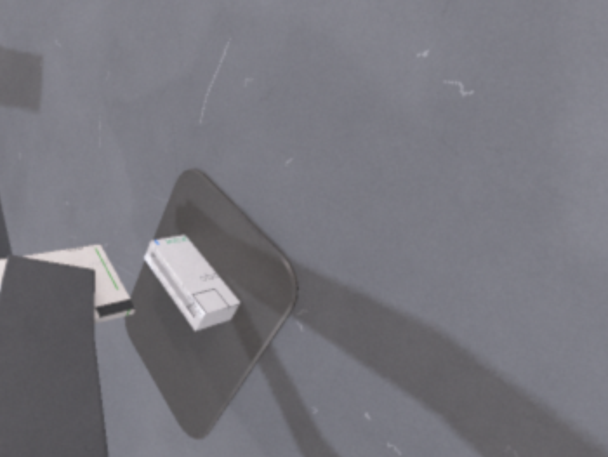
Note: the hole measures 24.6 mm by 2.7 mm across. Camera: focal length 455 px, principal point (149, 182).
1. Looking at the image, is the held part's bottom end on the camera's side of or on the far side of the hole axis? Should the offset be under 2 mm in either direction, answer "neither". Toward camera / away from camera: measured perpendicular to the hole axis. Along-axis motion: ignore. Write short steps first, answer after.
Leading end at (116, 277), hole at (171, 283)
Gap along the axis ≈ 14.8 mm
Pushed straight in, it lands at (158, 268)
Its miss has a component of 8.8 px away from the camera
Scale that way ≈ 1.91 px/mm
Offset = 8.8 / 1.91 = 4.6 mm
So: far side
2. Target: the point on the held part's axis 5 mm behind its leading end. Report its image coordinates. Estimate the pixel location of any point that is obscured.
(100, 280)
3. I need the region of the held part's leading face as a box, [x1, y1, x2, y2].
[98, 244, 136, 313]
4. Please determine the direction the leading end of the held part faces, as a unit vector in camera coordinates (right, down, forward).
[0.83, -0.06, 0.55]
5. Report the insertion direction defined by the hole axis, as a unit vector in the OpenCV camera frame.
[0.82, -0.06, 0.57]
